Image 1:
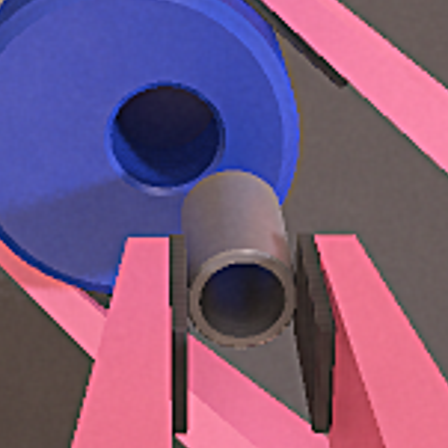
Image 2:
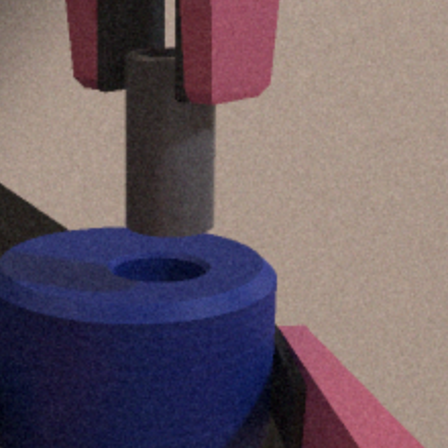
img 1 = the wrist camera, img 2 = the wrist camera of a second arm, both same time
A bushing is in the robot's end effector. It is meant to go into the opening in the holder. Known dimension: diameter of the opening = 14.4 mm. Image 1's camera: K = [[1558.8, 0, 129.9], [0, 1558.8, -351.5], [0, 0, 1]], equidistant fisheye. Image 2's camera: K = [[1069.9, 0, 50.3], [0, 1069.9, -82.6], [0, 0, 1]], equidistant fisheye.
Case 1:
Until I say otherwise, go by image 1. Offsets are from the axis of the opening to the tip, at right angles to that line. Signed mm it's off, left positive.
-7.8 mm
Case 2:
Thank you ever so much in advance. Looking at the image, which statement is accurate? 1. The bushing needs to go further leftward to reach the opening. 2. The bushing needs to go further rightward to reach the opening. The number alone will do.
1
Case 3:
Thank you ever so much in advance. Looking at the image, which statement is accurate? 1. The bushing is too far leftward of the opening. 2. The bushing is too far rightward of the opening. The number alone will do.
2
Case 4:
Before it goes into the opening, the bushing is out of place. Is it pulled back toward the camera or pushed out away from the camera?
Pushed out
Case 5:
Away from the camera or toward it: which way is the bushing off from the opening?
away
